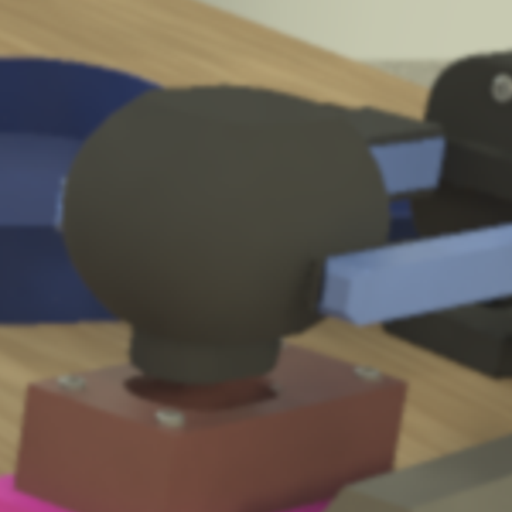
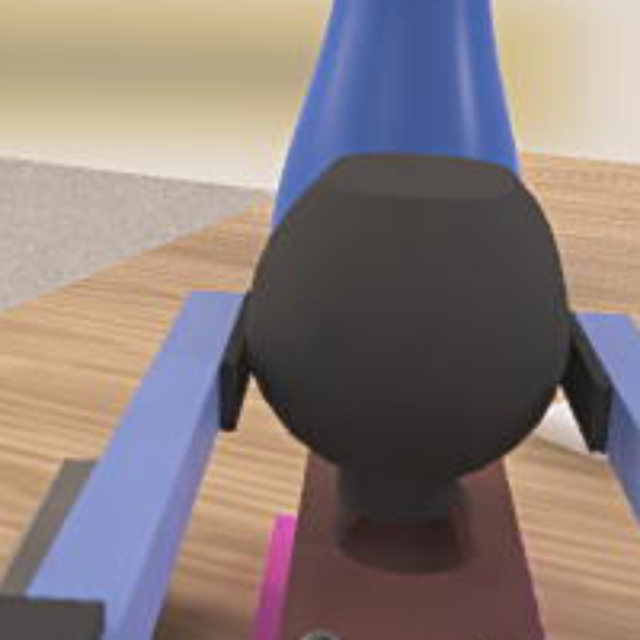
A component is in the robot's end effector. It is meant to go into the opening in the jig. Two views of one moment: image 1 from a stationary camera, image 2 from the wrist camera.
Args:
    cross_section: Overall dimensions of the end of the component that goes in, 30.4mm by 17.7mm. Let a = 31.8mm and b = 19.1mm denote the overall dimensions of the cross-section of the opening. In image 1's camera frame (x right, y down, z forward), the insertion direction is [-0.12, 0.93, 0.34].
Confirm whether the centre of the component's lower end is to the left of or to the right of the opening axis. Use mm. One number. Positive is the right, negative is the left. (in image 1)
-1
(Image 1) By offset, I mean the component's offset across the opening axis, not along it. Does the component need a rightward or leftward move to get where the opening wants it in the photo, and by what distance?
Rightward, 1 mm
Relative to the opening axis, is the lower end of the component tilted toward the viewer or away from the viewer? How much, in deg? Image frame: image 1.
0°
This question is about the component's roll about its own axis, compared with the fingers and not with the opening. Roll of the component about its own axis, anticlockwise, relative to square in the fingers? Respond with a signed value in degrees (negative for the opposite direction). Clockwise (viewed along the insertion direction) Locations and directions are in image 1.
-6
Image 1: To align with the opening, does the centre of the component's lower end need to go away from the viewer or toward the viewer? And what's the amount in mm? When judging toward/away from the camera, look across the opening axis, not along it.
Away, 3 mm
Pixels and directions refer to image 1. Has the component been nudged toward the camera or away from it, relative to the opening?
Toward it
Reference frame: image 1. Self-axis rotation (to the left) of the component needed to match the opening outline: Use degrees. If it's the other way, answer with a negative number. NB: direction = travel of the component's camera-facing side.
-5
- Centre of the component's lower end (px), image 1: (202, 365)
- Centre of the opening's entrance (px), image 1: (204, 387)
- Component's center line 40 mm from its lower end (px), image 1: (237, 141)
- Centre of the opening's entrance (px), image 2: (404, 515)
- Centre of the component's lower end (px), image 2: (400, 478)
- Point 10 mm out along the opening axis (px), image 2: (409, 453)
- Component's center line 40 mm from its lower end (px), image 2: (417, 218)
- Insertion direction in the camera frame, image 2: [-0.04, 0.97, 0.22]
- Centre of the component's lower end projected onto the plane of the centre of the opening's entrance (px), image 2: (398, 506)
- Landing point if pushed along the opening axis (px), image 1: (198, 391)
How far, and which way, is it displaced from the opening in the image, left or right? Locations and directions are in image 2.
1 mm left
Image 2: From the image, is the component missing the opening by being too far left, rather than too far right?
Yes
